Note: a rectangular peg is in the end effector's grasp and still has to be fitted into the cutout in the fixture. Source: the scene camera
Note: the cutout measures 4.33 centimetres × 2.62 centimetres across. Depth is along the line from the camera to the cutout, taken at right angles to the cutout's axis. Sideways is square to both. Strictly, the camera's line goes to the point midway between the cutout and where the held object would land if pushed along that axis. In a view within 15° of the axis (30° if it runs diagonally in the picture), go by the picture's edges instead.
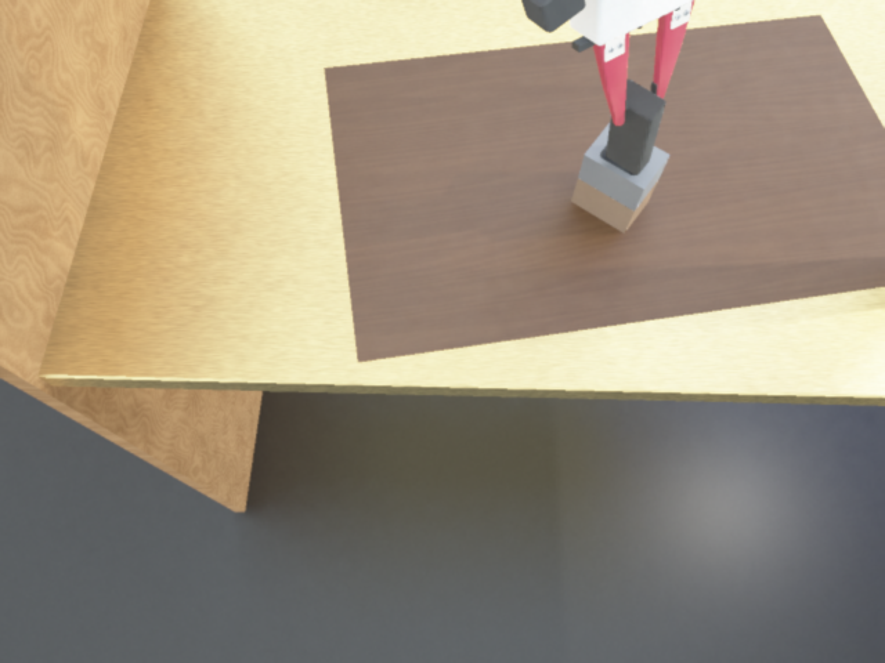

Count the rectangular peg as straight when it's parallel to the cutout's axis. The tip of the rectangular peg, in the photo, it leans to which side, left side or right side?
right

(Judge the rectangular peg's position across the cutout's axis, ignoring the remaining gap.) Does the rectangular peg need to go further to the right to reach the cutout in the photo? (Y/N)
N

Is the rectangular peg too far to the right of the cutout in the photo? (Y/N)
Y

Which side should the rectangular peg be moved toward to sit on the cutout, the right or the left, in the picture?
left

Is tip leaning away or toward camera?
away

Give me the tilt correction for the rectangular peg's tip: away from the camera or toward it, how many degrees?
Toward the camera, 10.2°

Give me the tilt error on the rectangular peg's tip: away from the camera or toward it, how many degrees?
Away from the camera, 10.2°

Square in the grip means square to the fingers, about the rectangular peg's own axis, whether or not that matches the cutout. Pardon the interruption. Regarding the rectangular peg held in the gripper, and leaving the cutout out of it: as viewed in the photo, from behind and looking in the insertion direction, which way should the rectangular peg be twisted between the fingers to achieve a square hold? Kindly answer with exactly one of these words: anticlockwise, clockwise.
clockwise

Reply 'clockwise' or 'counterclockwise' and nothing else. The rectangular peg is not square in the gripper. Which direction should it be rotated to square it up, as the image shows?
clockwise

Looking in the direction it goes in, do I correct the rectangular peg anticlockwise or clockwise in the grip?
clockwise
